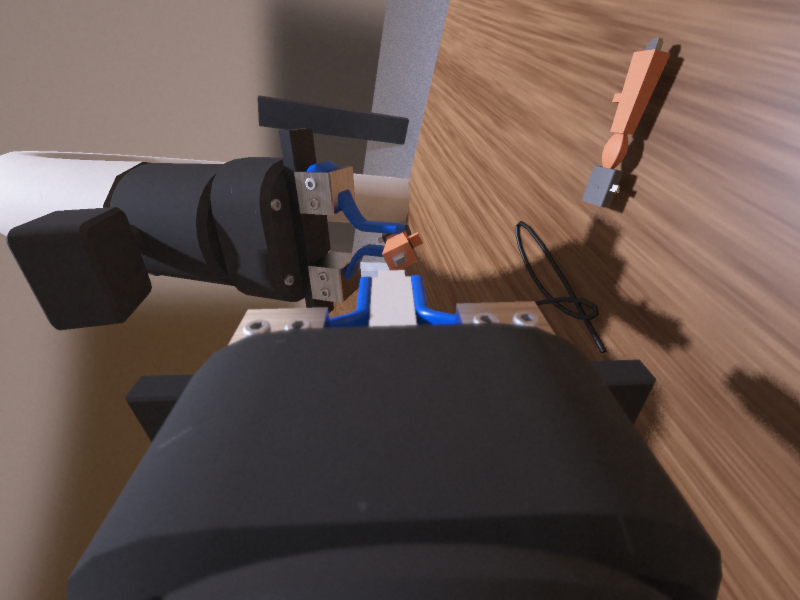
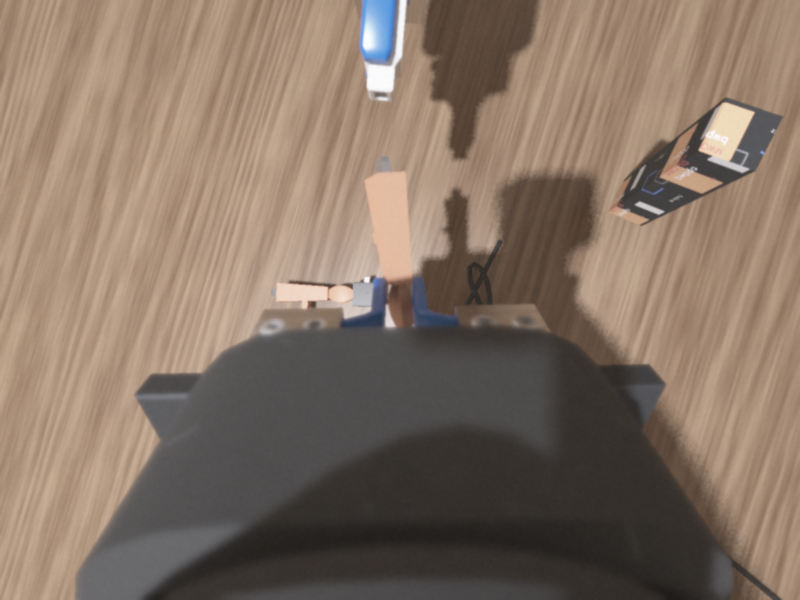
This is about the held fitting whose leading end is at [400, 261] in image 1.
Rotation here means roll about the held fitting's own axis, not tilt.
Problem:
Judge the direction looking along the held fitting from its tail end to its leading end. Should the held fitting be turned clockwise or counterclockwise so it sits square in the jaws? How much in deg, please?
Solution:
Counterclockwise, 24.0°
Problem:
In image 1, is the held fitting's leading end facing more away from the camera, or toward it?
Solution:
Toward
